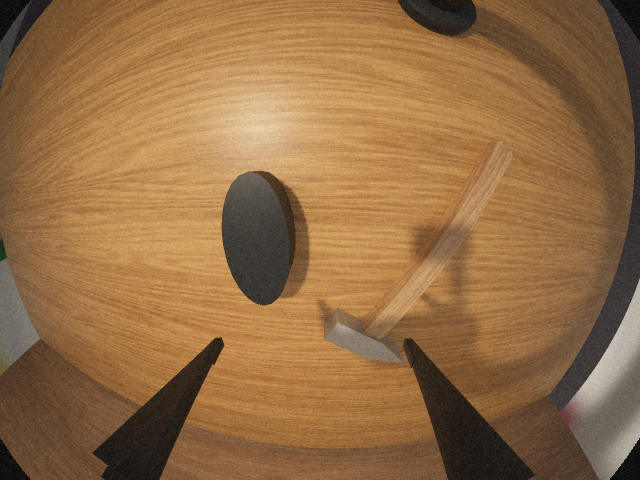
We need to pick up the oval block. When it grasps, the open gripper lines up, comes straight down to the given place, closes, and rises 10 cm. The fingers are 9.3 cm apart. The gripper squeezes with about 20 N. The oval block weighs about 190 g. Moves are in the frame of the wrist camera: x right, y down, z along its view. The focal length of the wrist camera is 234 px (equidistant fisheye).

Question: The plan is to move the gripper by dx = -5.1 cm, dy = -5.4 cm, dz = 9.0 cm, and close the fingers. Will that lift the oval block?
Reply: Yes
